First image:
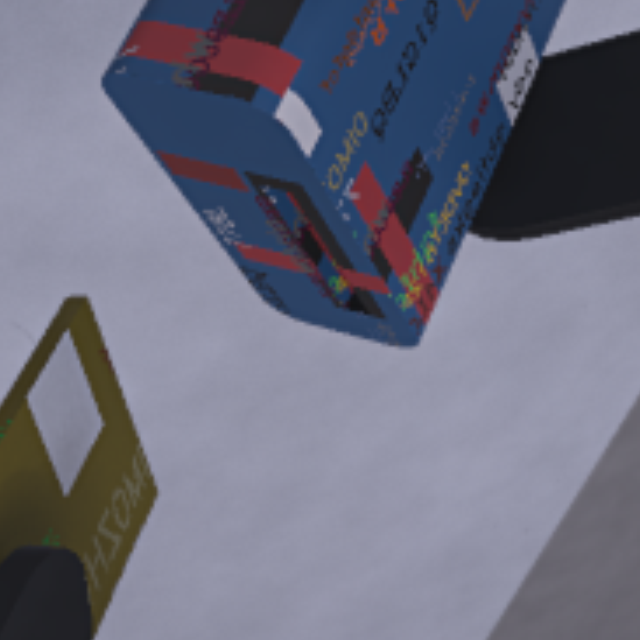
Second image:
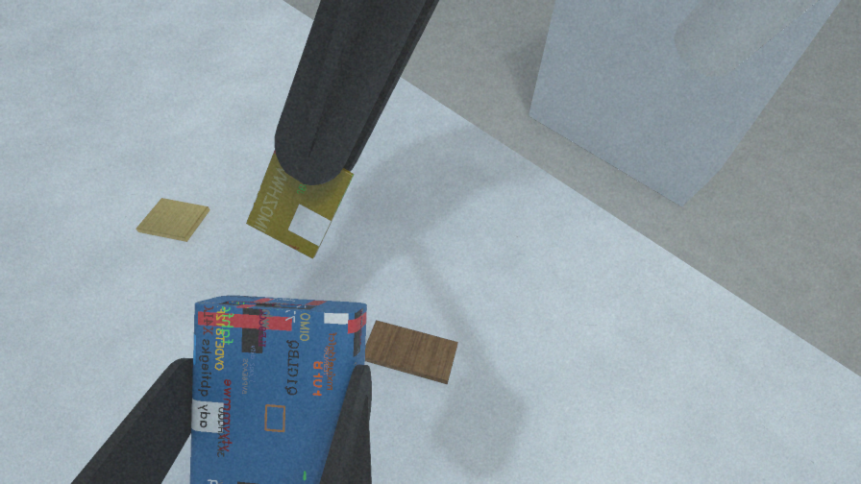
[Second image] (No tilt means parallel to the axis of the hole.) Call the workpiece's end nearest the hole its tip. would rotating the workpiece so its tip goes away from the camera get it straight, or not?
no

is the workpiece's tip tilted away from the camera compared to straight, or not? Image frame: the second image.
yes

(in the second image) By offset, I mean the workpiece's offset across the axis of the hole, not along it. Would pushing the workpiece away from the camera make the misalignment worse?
Yes

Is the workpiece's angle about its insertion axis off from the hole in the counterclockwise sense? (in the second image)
Yes.

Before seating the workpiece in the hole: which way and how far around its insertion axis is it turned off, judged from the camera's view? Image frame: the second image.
counterclockwise 4°

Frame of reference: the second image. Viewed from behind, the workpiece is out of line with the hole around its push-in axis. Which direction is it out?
Counterclockwise

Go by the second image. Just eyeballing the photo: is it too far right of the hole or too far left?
It's too far right.

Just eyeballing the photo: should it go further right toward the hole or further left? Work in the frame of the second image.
It should go further left.

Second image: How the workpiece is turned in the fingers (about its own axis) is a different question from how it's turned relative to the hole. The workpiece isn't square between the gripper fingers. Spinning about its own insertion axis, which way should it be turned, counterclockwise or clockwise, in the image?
clockwise

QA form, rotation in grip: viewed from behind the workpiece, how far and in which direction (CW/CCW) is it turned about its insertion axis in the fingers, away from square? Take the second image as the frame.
11° CCW

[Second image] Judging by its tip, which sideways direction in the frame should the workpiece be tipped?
Right

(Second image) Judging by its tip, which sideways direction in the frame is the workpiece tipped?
Left
